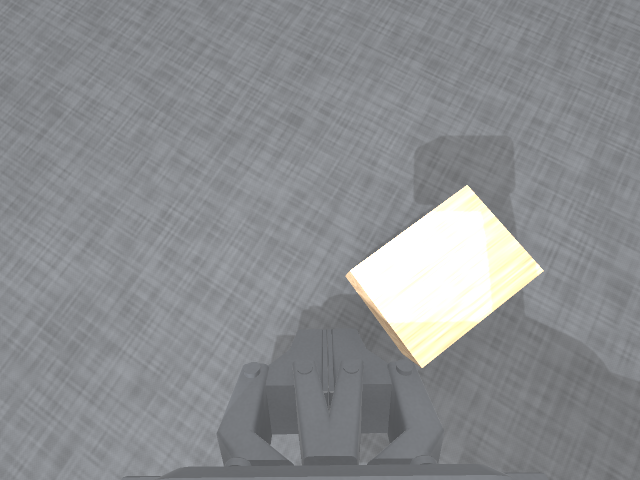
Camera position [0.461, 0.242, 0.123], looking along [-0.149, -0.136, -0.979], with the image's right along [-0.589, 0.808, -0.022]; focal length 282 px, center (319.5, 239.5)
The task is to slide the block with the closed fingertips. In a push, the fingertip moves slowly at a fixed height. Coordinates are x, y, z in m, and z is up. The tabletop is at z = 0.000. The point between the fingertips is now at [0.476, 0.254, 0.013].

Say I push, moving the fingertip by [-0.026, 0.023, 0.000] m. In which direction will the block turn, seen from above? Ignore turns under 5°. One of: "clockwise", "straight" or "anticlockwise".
anticlockwise

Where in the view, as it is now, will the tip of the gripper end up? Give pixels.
[419, 328]

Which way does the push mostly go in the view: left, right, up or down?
right

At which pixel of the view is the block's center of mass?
[433, 273]
